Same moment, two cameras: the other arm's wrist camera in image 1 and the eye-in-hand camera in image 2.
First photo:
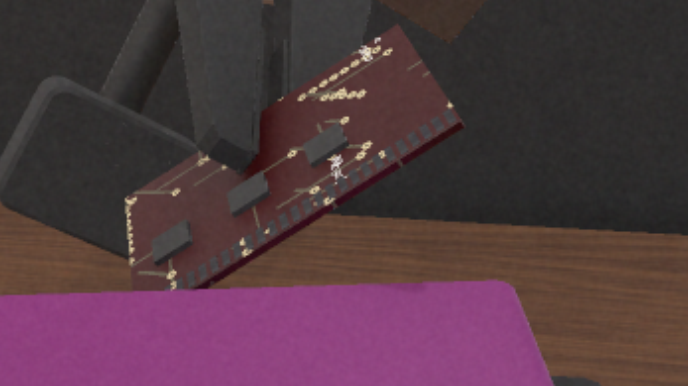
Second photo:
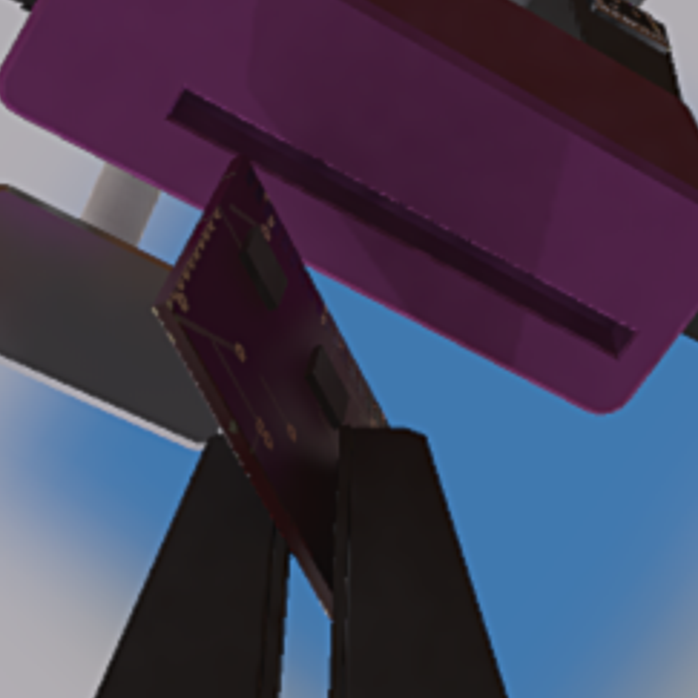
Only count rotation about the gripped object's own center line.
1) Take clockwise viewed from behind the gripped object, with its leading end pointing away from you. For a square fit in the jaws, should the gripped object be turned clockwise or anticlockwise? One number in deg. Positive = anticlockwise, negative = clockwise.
-26
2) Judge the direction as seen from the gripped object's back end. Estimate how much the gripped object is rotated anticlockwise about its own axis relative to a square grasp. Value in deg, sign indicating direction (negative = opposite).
26
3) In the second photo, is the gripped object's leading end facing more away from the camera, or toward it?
Away
